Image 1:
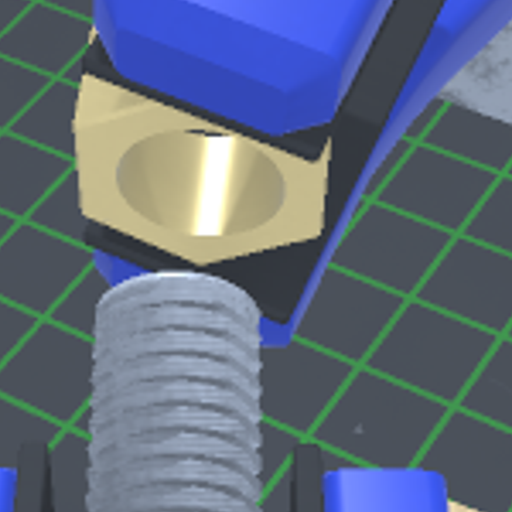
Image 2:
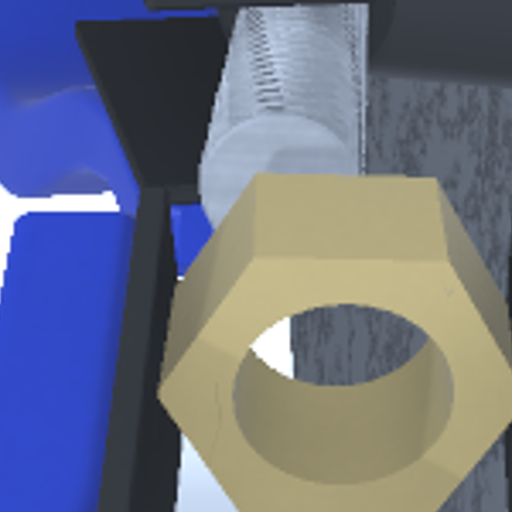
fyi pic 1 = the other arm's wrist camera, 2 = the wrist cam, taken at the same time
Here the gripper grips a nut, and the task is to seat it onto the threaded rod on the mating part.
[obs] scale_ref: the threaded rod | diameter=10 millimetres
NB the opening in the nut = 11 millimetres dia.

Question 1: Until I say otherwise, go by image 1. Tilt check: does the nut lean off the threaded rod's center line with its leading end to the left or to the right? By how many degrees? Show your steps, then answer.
Leading end at (200, 184)
10 mm back along its center line: (217, 67)
If it were straight, that would be at (202, 60)
The difference has a component of 15.2 px to the right
At about 14.93 px/mm, that's 15.2 / 14.93 = 1.0 mm
Its tail end leans asin(1.0 / 10) = 6° that way, so its leading end points to the left
Final answer: 6° left
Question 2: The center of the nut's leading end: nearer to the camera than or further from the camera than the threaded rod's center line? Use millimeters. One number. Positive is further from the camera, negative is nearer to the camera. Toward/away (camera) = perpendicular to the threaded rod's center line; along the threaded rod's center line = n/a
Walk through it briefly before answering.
Image 1: leading end at (200, 184), threaded rod at (177, 311)
Image 2: leading end at (338, 302), threaded rod at (280, 190)
Let g be the gap along the axis, d the offset away from image 1's camera, and s the offset to the right in image 1
s ≈ 1.3 mm
In image 1 it looks 8.1 mm out along the axis: 0.86 g - 0.51 d = 8.1
In image 2 it looks 3.9 mm across the axis (right is positive): 0.99 d + 0.1 s = 3.9
Solving: g = 11.7 mm, d = 3.8 mm
Final answer: 3.8
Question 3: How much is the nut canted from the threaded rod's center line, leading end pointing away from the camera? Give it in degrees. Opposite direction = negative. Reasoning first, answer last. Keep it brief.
Leading end at (200, 184)
10 mm back along its center line: (217, 67)
If it were straight, that would be at (202, 60)
The difference has a component of 5.4 px further from the camera
At about 9.37 px/mm, that's 5.4 / 9.37 = 0.6 mm
Its tail end leans asin(0.6 / 10) = 3° that way, so its leading end points nearer to the camera
Final answer: -3
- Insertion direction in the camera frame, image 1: [-0.01, 0.88, -0.48]
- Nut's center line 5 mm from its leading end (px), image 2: (341, 356)
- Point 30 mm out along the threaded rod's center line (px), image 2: (243, 465)
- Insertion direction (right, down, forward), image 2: [0.00, -0.37, 0.93]
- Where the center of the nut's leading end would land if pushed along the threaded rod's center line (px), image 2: (343, 212)
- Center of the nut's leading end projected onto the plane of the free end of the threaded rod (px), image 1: (198, 343)
